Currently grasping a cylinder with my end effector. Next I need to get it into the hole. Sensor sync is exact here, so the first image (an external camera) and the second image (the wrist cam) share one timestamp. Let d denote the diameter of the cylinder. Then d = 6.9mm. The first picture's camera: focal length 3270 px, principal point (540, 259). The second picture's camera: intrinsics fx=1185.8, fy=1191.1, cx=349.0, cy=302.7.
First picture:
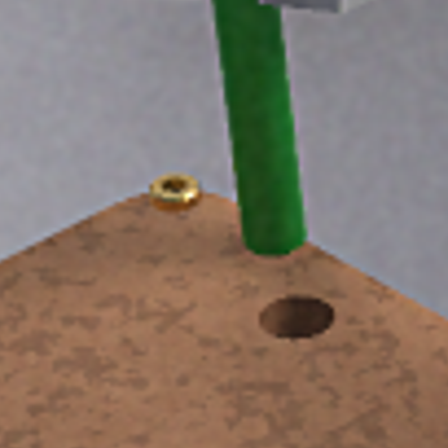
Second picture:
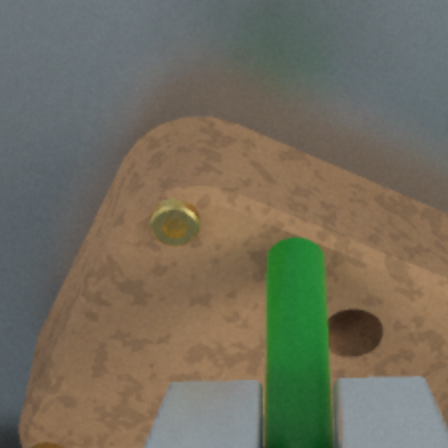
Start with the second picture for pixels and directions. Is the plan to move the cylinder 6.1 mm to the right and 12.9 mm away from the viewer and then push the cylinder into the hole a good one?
No. Swing the cylinder's back end 2.7° toward the viewer, pivoting on its tip. Then make that move, and push it straight in.
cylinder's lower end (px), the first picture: (275, 241)
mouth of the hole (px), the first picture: (296, 317)
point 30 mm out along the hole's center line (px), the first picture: (279, 66)
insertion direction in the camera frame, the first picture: [0.02, 0.83, 0.55]
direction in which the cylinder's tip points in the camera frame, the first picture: [0.05, 0.81, 0.58]
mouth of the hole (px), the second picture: (352, 333)
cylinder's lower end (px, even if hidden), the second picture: (295, 257)
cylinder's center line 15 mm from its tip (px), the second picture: (297, 343)
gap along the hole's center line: 0.3 mm
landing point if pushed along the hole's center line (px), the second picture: (295, 255)
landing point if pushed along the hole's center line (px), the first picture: (275, 244)
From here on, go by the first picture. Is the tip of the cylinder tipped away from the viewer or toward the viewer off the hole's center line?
away
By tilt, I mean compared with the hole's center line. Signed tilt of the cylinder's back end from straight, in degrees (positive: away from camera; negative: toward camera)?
-2.0°
